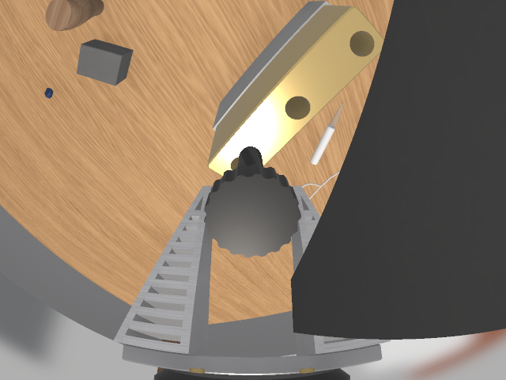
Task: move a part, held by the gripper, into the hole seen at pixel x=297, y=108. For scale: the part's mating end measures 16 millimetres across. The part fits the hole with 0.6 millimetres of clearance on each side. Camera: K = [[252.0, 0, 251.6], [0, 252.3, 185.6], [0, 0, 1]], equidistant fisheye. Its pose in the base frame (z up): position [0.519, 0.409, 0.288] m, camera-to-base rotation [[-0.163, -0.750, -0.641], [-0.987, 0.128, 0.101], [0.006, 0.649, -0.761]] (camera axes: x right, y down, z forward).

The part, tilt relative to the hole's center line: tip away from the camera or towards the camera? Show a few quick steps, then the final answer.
If it were straight, the part would be seen about 34° from end-on
It's seen about 17° from end-on
Its back end leans 34 - 17 = 17° towards the camera, so its tip points away from the camera
Answer: Away
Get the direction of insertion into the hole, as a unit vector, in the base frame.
[0.00, 0.00, -1.00]
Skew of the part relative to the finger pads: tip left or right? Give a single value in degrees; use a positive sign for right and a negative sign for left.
-1
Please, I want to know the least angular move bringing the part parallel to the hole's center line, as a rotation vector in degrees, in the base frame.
[-3, -16, 0]
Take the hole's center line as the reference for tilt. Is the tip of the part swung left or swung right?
It's swung left.
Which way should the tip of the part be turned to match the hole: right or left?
Right
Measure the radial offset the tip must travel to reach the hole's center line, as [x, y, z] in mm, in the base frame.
[27.1, -36.6, 0.0]
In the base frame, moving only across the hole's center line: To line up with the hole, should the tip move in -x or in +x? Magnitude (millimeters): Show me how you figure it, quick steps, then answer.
Move right ≈ 37.3 mm, along [0.03, -1.00, 0.00]
Move away from the camera ≈ -26.1 mm, along [-1.00, -0.03, 0.00]
x: 37.3 × 0.03 + -26.1 × -1.0 = 27.2 mm
Answer: 27.2 mm +x
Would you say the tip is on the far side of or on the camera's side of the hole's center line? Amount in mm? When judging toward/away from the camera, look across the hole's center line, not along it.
26.1 mm to the far side
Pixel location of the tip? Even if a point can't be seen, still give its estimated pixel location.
x=250, y=156
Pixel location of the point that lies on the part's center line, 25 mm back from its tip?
x=250, y=169
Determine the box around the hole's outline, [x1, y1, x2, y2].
[285, 96, 310, 119]
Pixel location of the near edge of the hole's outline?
x=296, y=96
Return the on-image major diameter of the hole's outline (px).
26
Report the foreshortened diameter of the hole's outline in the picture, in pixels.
23
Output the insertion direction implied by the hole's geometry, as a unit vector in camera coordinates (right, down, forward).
[-0.01, -0.65, 0.76]
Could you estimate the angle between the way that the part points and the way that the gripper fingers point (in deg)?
27
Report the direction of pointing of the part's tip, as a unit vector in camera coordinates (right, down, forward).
[-0.02, -0.40, 0.92]
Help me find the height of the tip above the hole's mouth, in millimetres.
10.0
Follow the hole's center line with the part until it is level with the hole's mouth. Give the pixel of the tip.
x=250, y=149
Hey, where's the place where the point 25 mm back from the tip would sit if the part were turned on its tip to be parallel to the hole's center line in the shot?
x=250, y=179
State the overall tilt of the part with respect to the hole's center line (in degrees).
17
